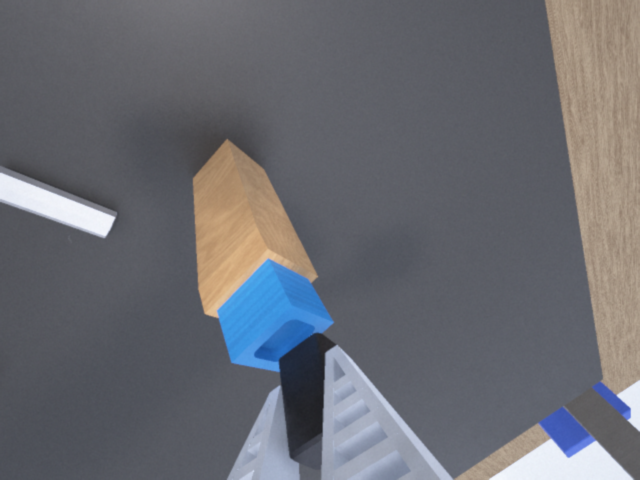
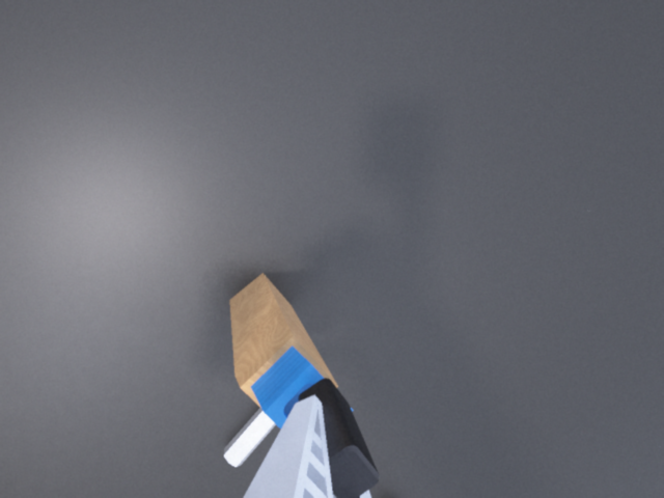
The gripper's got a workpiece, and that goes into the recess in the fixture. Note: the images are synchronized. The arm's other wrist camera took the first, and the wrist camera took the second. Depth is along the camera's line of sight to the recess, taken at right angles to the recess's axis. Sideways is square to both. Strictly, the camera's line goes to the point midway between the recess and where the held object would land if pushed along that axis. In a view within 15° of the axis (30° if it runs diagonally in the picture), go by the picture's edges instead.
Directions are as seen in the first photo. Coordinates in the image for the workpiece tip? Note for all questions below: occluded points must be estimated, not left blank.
(308, 352)

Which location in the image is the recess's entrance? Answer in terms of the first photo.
(285, 341)

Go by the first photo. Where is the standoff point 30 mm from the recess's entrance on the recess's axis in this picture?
(329, 443)

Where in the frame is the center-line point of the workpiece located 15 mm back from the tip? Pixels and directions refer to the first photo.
(318, 398)

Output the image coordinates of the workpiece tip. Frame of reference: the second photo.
(323, 400)

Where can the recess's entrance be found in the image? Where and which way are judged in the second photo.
(311, 411)

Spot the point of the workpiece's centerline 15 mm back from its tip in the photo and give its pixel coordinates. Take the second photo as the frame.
(335, 436)

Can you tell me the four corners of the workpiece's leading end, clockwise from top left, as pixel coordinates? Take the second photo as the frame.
(298, 395), (325, 376), (347, 405), (321, 423)

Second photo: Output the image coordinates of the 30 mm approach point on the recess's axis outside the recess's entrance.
(353, 466)

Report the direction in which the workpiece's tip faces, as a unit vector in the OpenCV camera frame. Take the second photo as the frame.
[-0.25, -0.28, 0.93]

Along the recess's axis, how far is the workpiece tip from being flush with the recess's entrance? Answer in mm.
5 mm

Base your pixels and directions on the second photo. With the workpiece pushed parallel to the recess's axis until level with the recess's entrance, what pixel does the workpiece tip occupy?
(317, 394)

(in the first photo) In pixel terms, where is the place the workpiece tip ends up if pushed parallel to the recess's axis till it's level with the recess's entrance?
(302, 339)

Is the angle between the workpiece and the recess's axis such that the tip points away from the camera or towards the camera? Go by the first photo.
Away

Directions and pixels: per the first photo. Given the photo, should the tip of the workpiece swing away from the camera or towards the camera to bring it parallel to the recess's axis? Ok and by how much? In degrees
12 degrees towards

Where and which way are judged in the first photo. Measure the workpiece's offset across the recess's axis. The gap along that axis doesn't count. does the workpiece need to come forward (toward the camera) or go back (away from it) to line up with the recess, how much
forward, 3 mm

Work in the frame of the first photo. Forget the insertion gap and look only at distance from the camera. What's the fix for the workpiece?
Move it toward the camera.

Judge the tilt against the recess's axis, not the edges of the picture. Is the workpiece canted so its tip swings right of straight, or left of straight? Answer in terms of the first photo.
Right

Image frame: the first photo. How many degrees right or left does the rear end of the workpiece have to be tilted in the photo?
11° right.

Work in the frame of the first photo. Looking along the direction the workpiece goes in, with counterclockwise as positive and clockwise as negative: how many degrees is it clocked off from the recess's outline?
-4°

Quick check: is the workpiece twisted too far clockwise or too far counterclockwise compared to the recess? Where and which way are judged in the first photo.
clockwise

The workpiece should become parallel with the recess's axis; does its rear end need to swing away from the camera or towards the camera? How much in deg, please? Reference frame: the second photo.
5 degrees towards

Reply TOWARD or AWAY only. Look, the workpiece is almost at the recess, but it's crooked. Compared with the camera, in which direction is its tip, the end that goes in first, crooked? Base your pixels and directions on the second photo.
TOWARD
